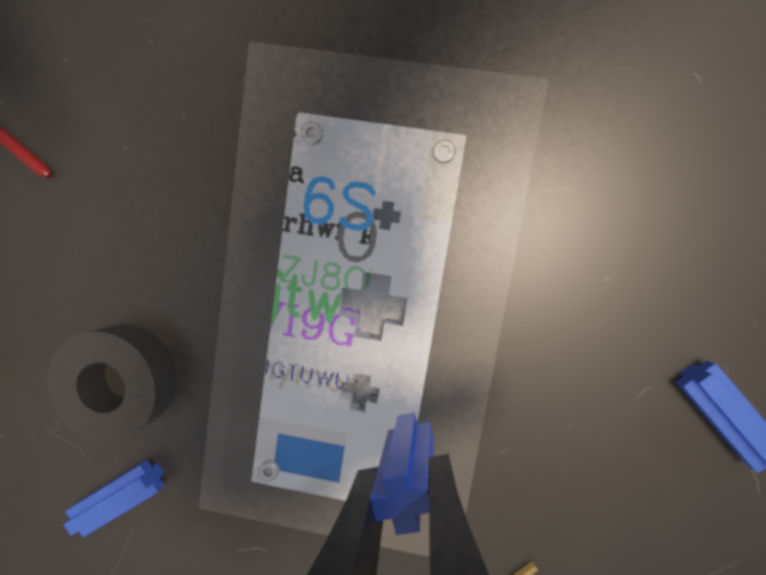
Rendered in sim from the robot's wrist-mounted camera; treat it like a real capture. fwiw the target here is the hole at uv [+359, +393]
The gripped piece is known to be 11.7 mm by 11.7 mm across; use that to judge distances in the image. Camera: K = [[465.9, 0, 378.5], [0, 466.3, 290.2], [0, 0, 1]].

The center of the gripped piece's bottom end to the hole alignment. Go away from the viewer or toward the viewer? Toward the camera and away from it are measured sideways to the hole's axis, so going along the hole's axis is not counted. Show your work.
Tip at (410, 434), hole at (359, 393)
Gap along the axis ≈ 18.0 mm
Pushed straight in, it lands at (412, 409)
Its miss has a component of 2.1 px away from the viewer
Scale that way ≈ 3.06 px/mm
Offset = 2.1 / 3.06 = 0.7 mm
Final answer: toward

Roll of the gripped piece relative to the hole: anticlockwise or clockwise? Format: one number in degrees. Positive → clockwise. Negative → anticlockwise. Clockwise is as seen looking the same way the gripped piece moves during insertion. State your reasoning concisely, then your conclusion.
Across its tip, its midline runs from (390, 437) to (431, 430)
Matched to the hole, that would run from (389, 429) to (432, 438)
So it's rolled about 22° anticlockwise
Final answer: -22

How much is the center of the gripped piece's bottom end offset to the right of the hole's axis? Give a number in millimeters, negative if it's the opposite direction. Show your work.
Tip at (410, 434), hole at (359, 393)
Gap along the axis ≈ 18.0 mm
Pushed straight in, it lands at (412, 409)
Its miss has a component of 55.9 px to the right
Scale that way ≈ 3.19 px/mm
Offset = 55.9 / 3.19 = 17.5 mm
Final answer: +17.5

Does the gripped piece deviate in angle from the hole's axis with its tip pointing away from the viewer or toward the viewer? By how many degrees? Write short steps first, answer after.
If it were straight, the gripped piece would be seen about 24° from end-on
It's seen about 22° from end-on
Its rear end leans 24 - 22 = 2° toward the viewer, so its tip points away from the viewer
Final answer: away, 2°

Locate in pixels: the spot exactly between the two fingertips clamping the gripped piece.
(407, 477)

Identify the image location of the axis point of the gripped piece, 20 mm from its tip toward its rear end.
(406, 467)

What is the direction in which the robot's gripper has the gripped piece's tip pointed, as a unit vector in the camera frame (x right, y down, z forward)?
[0.12, -0.08, 0.99]

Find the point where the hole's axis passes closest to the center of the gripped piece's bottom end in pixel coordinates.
(349, 415)

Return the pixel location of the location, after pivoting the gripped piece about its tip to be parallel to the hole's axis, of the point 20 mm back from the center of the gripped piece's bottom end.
(408, 470)
